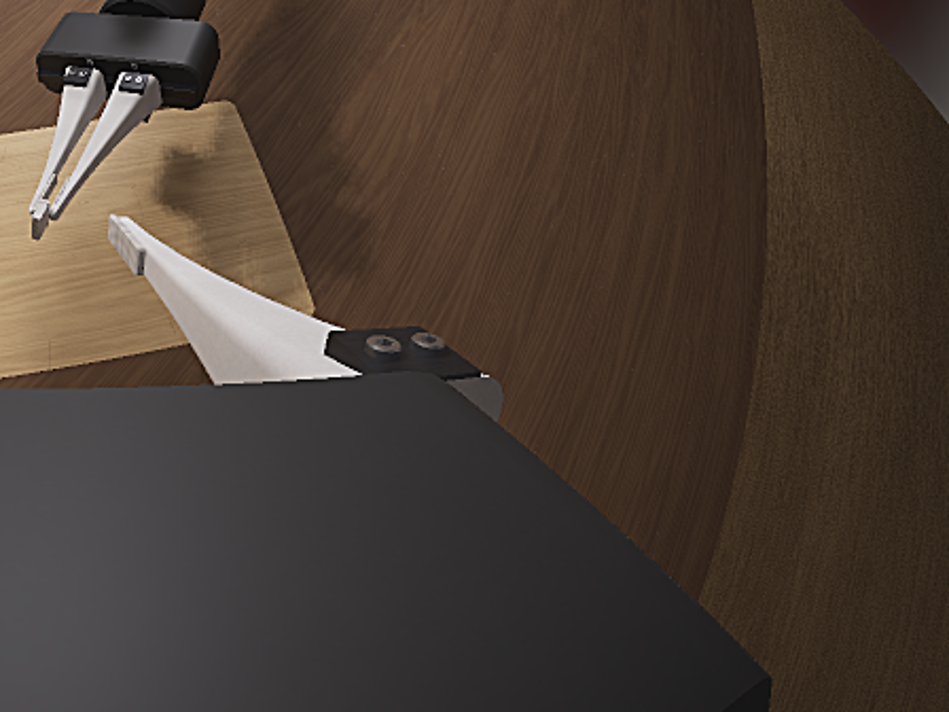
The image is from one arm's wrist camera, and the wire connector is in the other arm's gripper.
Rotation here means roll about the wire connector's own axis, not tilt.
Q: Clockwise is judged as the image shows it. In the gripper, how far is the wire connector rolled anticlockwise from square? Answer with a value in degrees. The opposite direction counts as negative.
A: -16
